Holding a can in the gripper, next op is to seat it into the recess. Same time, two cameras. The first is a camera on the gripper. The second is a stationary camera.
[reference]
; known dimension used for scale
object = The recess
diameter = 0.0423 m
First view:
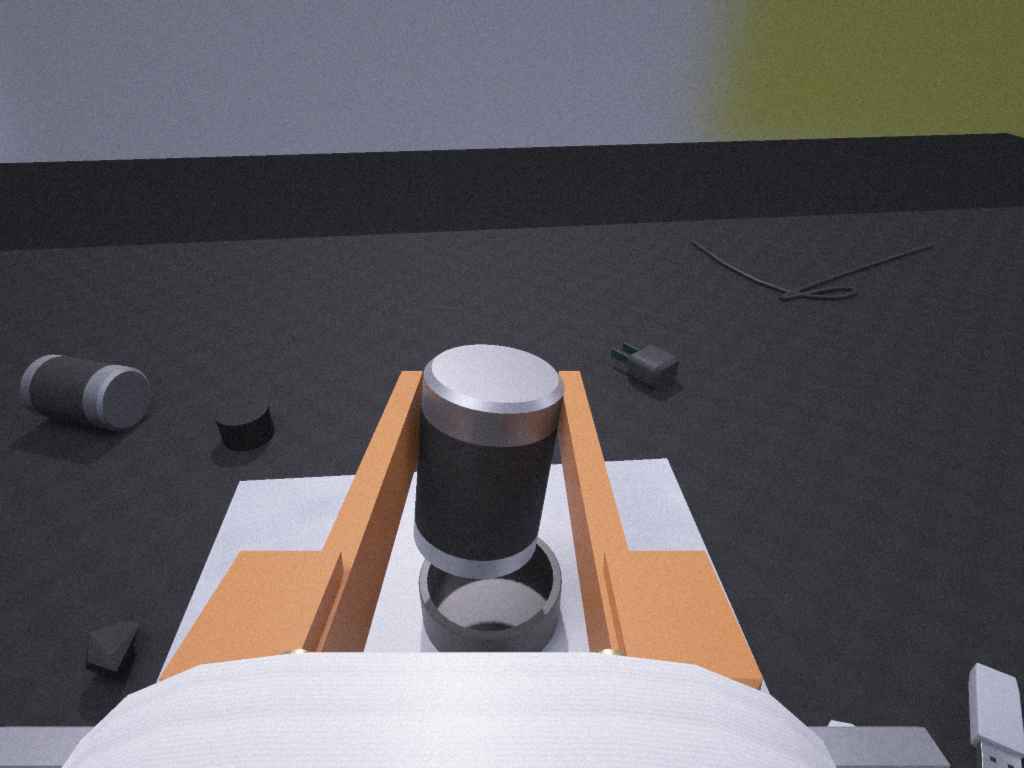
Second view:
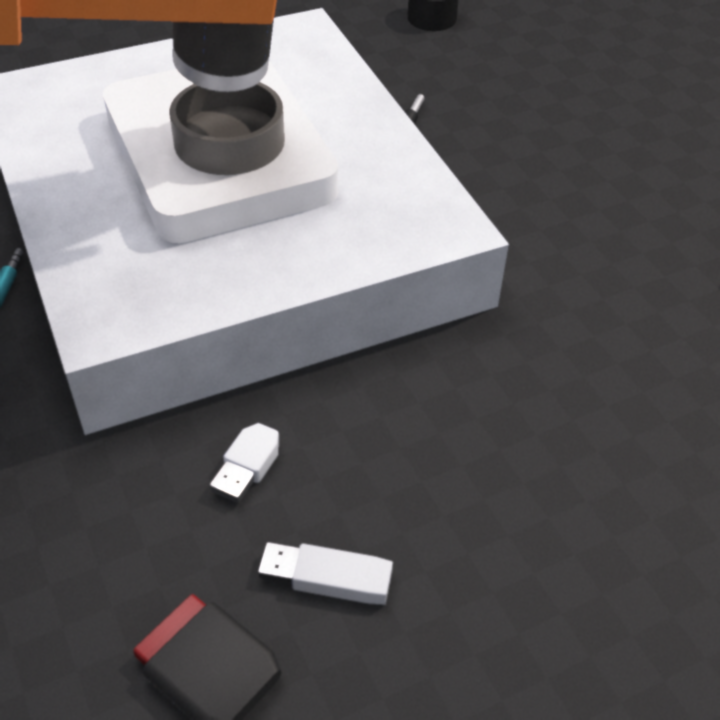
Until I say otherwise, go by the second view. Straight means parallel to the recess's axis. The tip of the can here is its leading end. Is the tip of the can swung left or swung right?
It's swung left.

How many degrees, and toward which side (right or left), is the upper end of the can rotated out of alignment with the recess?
8° to the right

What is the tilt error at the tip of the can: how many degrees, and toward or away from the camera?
6° away from the camera

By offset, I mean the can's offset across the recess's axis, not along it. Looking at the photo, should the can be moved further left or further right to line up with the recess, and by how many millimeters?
Further right, 1 mm

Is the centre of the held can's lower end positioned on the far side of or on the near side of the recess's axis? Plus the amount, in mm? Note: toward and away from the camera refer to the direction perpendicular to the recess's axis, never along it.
5 mm to the far side

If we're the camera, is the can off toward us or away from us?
away from us
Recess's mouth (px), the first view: (490, 575)
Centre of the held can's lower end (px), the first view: (475, 538)
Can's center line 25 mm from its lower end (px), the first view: (482, 474)
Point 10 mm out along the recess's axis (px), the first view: (489, 555)
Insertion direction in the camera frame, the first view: [0.00, 0.83, 0.56]
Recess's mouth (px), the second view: (226, 107)
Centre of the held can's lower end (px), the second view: (220, 64)
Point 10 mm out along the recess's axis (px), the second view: (224, 86)
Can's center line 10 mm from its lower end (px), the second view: (221, 43)
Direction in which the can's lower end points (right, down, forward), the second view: [-0.17, 0.59, 0.79]
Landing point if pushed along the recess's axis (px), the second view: (224, 101)
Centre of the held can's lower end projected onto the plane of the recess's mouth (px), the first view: (476, 574)

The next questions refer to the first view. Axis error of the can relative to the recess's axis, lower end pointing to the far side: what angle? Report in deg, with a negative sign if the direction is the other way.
-6

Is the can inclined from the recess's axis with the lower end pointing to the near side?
Yes
